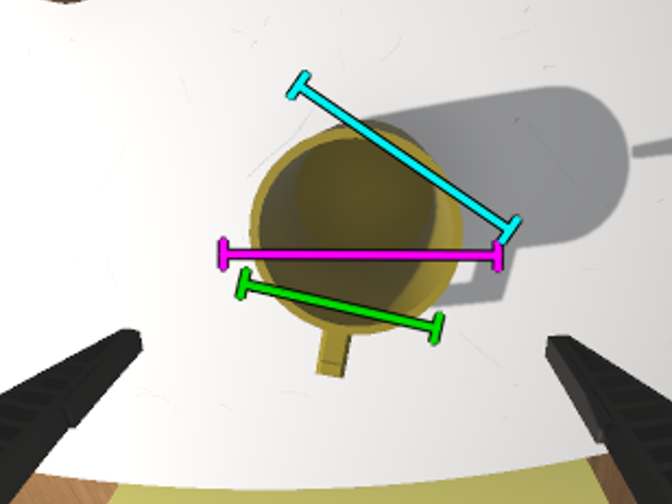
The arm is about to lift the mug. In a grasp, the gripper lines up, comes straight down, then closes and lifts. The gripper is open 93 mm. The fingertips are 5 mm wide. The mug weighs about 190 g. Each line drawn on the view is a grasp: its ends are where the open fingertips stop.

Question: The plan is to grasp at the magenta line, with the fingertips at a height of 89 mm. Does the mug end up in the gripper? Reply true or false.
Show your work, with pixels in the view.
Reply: Open fingertips: (223, 254) and (497, 255)
Way in: clear.
Between the pads: nothing. They close 8 mm short of it.
Answer: false
